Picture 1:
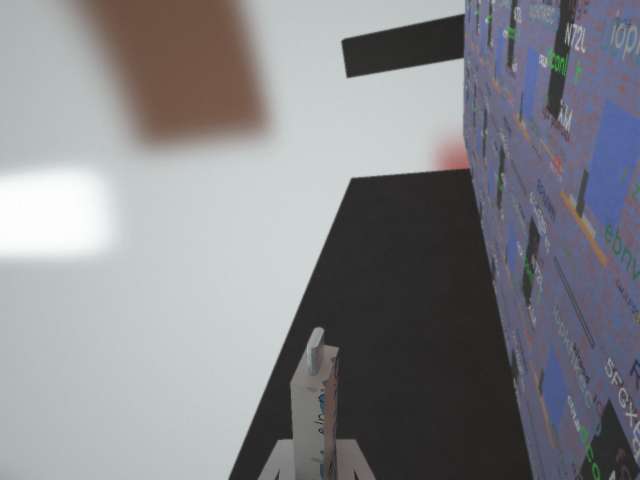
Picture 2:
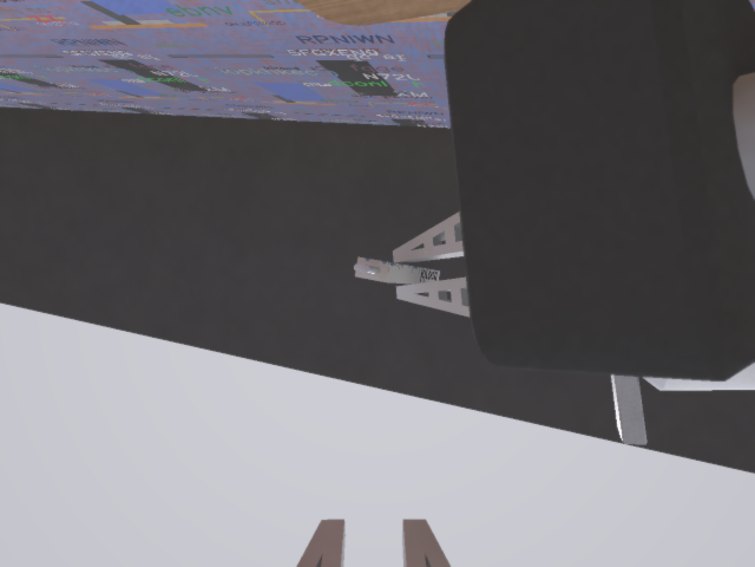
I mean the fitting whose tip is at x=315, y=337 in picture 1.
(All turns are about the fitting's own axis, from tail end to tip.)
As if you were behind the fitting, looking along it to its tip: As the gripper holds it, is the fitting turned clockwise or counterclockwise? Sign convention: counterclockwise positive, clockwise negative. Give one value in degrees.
16

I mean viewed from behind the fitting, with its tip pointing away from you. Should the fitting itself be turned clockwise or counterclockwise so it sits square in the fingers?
clockwise

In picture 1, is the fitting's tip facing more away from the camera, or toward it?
toward

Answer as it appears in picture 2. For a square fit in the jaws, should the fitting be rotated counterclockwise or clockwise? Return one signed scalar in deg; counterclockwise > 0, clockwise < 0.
16

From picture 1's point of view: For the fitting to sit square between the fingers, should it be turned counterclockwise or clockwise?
counterclockwise
